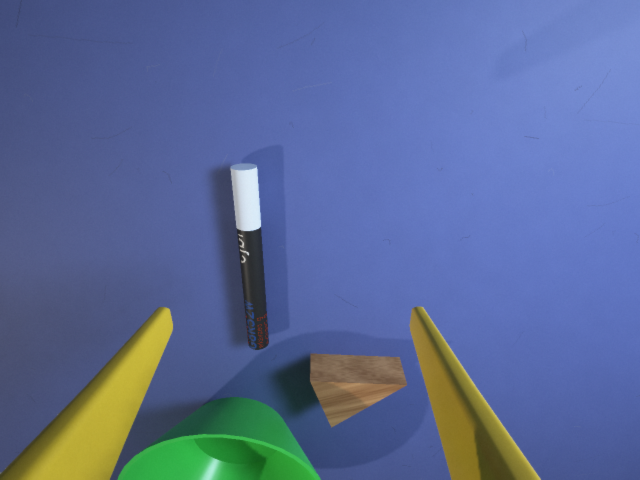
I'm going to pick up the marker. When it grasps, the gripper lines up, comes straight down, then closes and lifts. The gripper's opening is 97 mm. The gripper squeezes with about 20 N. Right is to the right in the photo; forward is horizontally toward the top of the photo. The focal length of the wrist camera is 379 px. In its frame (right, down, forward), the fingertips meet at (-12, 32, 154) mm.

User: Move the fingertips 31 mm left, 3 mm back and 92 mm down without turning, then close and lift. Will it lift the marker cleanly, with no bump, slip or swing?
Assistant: No
